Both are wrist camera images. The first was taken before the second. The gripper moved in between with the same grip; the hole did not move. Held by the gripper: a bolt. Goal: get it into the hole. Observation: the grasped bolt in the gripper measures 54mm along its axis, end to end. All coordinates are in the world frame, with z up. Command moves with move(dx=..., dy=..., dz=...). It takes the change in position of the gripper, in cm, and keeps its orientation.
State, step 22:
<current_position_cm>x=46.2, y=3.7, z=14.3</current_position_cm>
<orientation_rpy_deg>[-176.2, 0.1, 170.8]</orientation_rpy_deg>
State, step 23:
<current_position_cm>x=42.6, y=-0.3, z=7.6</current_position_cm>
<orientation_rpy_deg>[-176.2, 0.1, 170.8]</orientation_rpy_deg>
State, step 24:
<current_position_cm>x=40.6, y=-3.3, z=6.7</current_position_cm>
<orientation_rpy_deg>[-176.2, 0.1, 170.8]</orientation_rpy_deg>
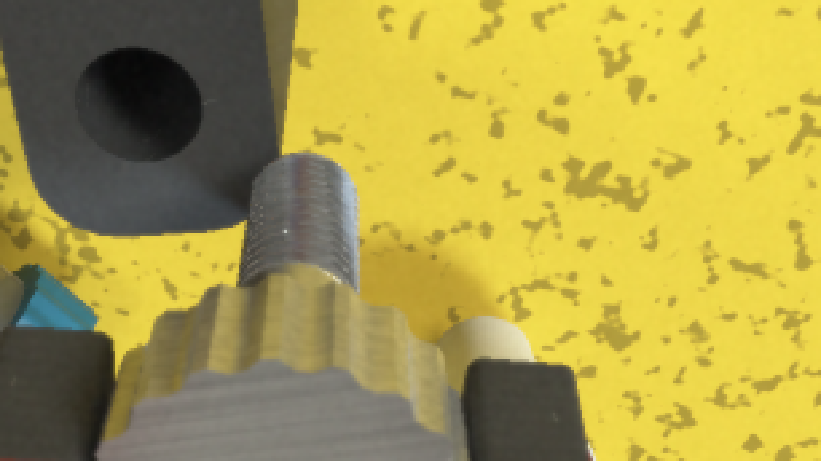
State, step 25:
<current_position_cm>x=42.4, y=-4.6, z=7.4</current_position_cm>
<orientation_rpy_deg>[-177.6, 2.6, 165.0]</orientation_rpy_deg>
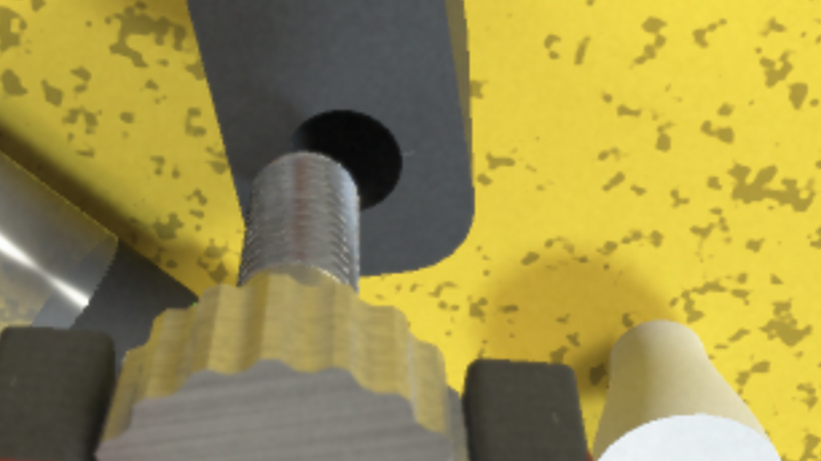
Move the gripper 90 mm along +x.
move(dx=9.0, dy=0.0, dz=0.0)
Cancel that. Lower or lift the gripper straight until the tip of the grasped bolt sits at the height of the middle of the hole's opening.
move(dx=0.0, dy=0.0, dz=-0.8)
